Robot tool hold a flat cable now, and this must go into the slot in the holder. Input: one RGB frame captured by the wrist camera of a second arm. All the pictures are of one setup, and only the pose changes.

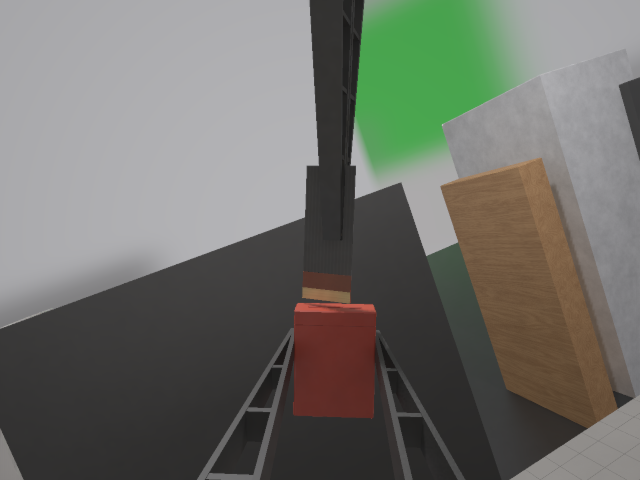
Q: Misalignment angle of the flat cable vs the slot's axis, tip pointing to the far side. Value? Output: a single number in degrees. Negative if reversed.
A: -0.1

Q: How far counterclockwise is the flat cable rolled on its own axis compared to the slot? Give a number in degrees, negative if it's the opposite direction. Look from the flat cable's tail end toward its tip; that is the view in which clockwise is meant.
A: -17.3

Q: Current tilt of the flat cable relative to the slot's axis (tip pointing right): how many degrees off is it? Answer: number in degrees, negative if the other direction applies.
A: -1.4
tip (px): (325, 300)
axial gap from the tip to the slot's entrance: 1.8 mm

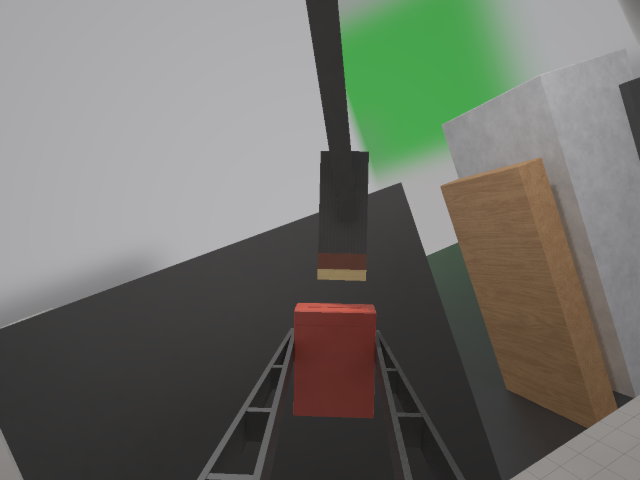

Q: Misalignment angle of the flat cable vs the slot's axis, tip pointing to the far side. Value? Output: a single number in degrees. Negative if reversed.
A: -6.0

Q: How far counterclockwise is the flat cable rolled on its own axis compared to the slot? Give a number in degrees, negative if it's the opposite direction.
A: -2.2

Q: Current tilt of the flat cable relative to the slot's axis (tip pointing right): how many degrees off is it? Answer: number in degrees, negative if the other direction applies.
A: -0.4
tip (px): (341, 280)
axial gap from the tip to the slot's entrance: 8.4 mm

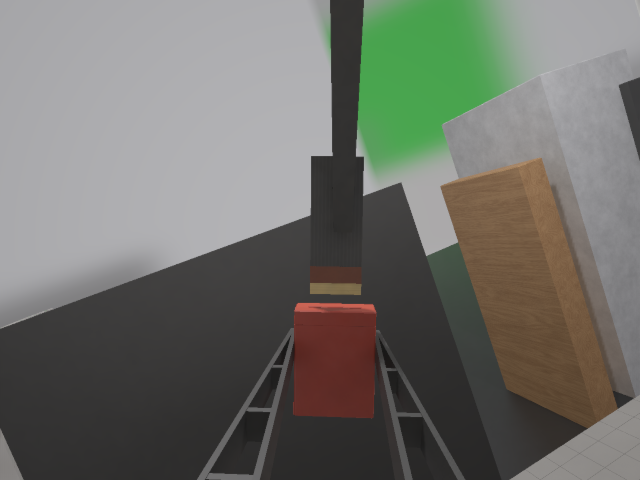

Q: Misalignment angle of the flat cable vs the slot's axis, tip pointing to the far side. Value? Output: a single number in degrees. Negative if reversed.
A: 0.0

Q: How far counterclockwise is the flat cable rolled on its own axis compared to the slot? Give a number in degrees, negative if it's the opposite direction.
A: 0.0

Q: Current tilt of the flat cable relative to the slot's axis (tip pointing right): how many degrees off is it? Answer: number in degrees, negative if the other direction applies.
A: 0.0
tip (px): (335, 294)
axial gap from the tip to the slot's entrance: 4.8 mm
